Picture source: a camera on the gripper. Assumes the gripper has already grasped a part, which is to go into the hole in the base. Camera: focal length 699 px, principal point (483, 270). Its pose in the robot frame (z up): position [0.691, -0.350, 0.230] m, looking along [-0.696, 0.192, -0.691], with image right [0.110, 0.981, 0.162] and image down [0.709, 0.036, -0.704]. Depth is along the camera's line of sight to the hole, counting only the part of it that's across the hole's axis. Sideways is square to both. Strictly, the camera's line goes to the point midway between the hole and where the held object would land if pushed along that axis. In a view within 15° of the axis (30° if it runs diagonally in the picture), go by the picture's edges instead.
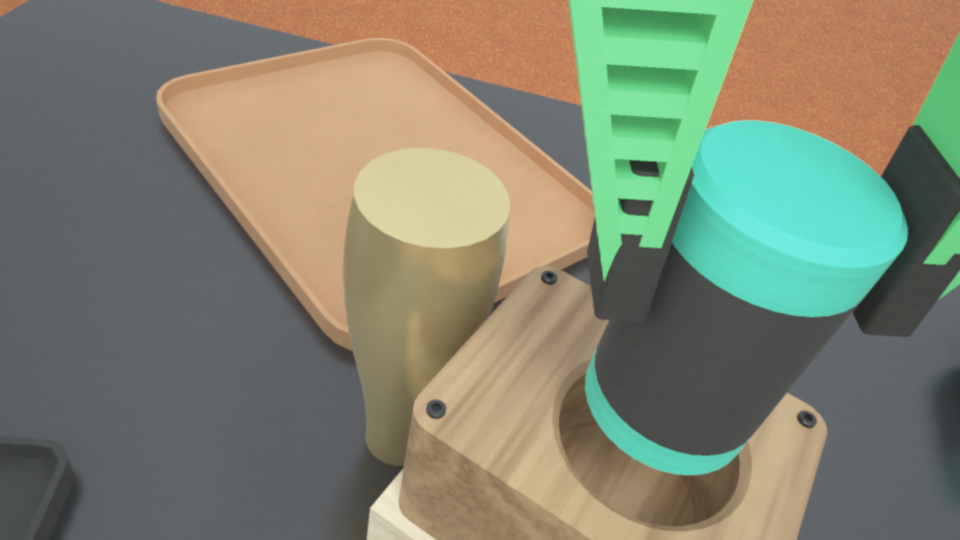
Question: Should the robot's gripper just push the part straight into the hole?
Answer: Yes. It's lined up and straight, so slide it straight in.
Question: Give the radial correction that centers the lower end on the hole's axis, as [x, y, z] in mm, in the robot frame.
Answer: [2.1, -0.2, 0.0]
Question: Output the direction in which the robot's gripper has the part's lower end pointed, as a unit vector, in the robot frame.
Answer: [0.00, -0.01, -1.00]
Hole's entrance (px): (651, 432)
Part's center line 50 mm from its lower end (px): (760, 243)
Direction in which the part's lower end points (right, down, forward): [-0.17, 0.70, 0.69]
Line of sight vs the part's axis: 42°
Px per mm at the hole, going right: 4.5
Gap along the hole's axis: 8.2 mm
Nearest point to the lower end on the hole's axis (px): (663, 412)
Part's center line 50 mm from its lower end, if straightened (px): (758, 242)
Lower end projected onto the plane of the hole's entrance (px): (650, 424)
